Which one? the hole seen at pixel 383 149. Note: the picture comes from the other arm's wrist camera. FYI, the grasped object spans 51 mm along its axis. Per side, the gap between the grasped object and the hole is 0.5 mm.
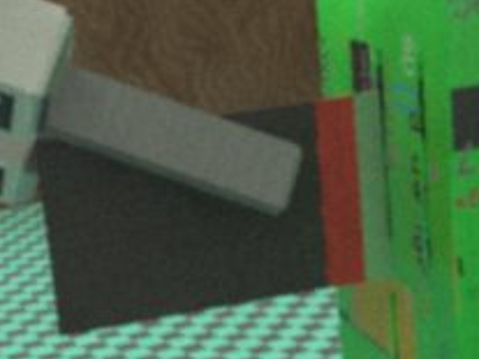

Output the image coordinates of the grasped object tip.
[383, 185]
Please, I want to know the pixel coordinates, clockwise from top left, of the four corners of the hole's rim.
[375, 50], [381, 51], [391, 246], [386, 243]
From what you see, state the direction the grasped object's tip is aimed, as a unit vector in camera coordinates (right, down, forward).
[0.95, -0.17, 0.25]
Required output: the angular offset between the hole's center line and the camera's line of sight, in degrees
70°
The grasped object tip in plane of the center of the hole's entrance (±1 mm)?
yes
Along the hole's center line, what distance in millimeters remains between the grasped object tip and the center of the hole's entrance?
0 mm
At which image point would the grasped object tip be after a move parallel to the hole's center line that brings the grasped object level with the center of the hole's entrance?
[384, 185]
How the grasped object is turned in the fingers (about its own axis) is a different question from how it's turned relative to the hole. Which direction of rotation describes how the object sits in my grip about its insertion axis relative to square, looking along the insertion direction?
Clockwise
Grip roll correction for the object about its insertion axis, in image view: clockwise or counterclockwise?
counterclockwise
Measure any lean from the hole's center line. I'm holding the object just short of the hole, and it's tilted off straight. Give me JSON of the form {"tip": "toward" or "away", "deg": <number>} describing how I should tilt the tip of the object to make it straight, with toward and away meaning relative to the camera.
{"tip": "toward", "deg": 3}
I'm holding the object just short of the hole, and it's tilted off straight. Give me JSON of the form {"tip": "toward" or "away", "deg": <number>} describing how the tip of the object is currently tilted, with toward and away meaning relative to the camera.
{"tip": "away", "deg": 3}
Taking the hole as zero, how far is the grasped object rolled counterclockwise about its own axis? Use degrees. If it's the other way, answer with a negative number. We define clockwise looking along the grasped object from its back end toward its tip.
2
